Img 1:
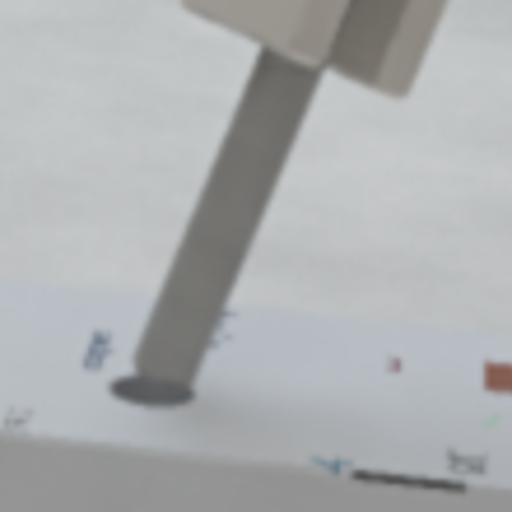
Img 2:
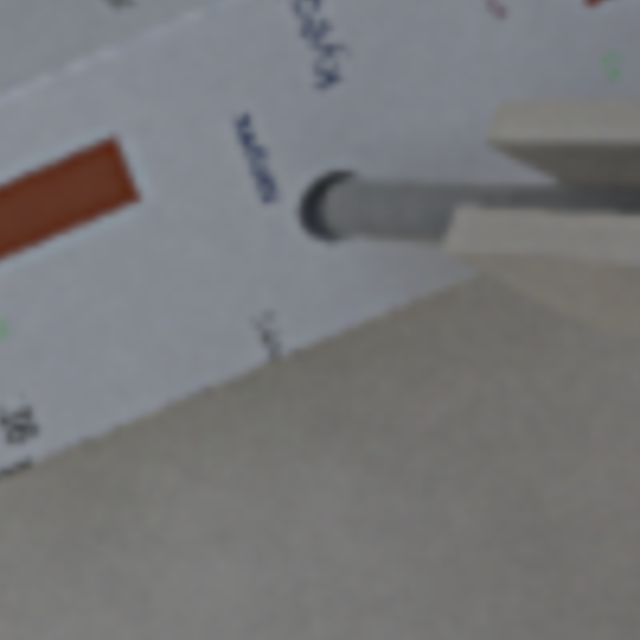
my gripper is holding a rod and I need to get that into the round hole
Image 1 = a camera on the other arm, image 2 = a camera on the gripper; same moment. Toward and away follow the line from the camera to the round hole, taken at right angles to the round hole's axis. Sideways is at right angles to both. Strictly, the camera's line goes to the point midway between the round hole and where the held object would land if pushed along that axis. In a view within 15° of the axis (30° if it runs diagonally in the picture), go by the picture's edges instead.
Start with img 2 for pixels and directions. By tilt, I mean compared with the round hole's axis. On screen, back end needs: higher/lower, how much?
Lower, 21°
